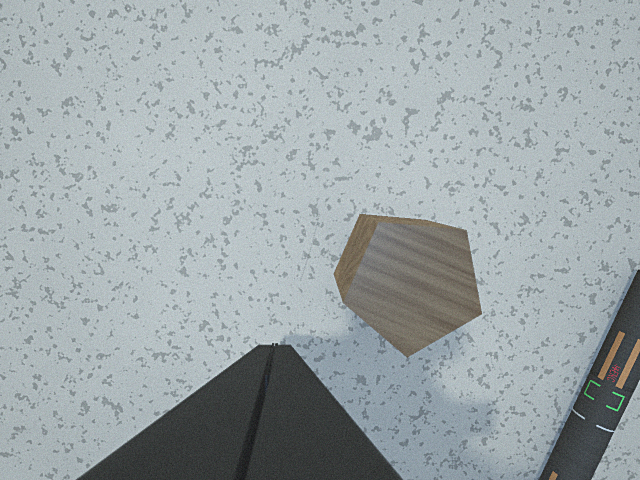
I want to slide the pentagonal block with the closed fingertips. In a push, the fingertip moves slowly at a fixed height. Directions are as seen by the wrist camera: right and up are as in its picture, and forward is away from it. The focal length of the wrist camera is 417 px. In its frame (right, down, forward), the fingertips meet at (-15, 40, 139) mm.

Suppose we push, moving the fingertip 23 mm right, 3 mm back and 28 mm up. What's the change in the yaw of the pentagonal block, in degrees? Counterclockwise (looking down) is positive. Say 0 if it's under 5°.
-22

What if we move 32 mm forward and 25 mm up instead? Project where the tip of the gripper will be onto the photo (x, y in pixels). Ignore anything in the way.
(283, 278)
